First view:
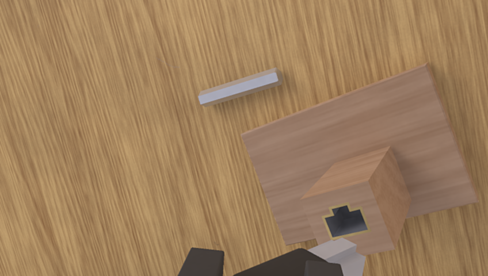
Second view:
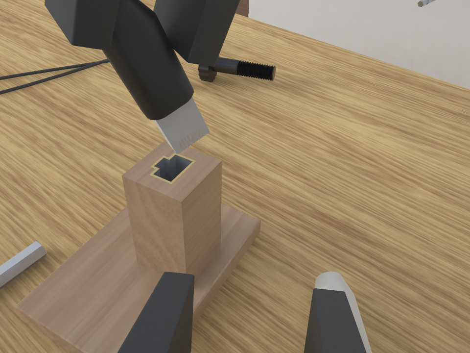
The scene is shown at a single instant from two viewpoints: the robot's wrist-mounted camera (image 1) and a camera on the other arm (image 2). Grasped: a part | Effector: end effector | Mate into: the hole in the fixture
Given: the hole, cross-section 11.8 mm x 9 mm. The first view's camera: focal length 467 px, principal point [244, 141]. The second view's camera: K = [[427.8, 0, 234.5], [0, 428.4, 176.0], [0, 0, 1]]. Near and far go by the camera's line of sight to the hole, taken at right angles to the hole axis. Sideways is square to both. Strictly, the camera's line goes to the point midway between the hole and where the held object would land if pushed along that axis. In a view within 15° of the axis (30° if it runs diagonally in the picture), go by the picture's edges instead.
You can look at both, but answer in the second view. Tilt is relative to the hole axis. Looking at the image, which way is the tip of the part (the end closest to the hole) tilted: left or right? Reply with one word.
right
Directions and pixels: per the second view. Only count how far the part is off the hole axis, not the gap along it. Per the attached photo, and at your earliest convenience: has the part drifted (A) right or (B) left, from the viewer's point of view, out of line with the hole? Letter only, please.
A
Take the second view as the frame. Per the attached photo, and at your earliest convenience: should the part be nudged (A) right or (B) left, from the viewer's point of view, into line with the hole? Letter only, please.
B
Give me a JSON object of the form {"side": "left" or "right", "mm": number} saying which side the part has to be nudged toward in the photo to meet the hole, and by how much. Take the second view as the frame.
{"side": "left", "mm": 5.4}
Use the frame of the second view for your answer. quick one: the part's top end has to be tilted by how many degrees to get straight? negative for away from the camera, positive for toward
-7°
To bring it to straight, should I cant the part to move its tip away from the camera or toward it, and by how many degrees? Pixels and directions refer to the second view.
Tip toward the camera, 7°
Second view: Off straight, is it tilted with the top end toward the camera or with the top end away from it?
Top toward
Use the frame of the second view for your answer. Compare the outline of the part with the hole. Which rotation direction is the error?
Clockwise
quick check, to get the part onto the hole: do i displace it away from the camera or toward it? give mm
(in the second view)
away from the camera, 2.4 mm
